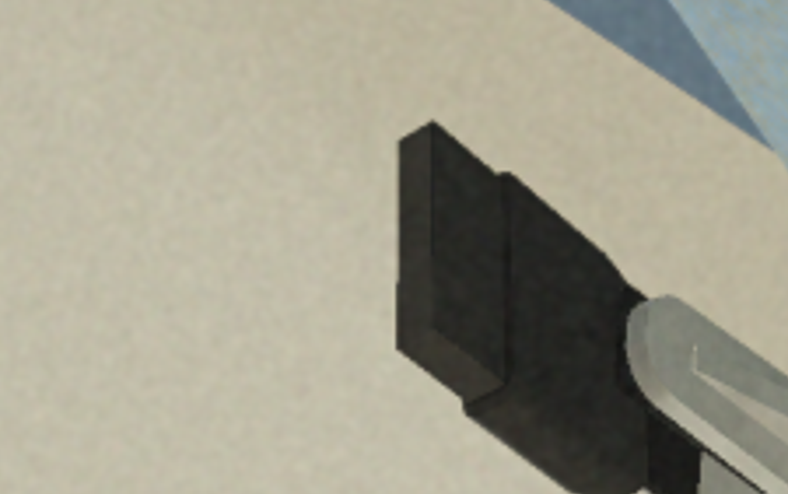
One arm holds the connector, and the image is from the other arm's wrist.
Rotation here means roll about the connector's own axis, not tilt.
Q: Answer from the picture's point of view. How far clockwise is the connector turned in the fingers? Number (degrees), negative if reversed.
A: -9
